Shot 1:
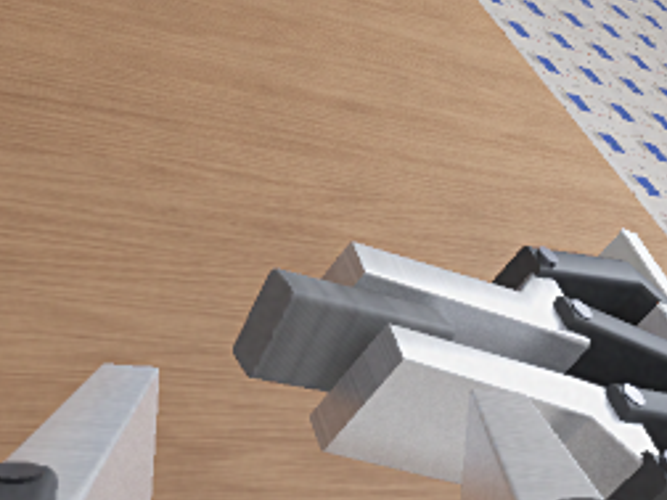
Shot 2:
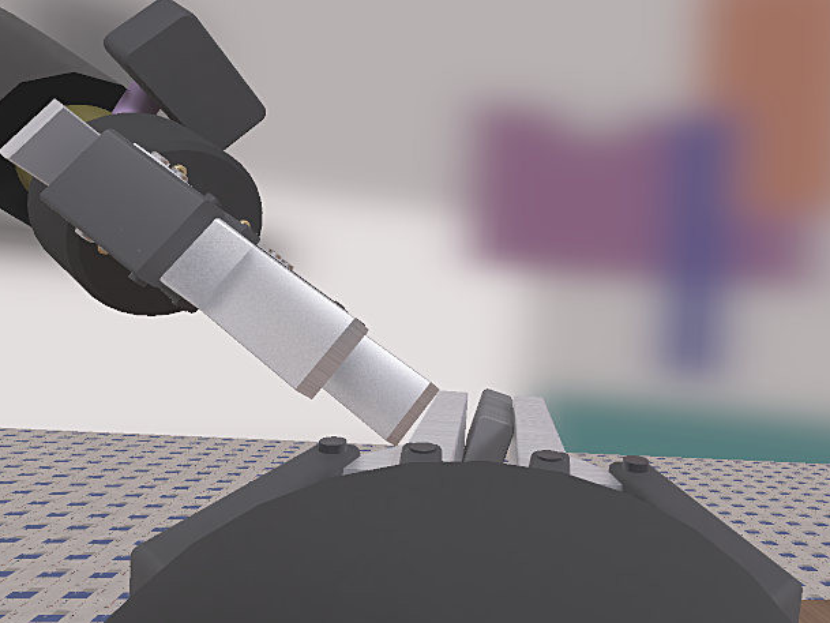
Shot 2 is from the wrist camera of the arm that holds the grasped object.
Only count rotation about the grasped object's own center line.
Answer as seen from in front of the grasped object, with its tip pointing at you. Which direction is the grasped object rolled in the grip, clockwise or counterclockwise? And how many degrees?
15° counterclockwise
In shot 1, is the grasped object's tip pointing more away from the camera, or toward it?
toward
